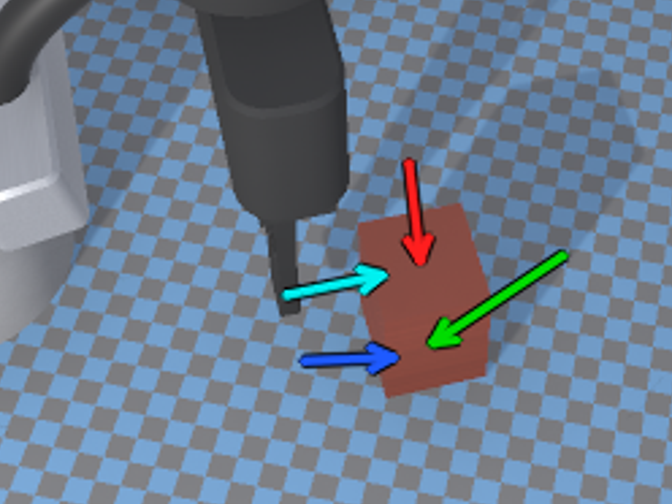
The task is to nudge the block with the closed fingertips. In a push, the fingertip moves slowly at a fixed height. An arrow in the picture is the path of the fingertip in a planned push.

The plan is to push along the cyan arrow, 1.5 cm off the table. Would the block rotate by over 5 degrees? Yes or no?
Yes
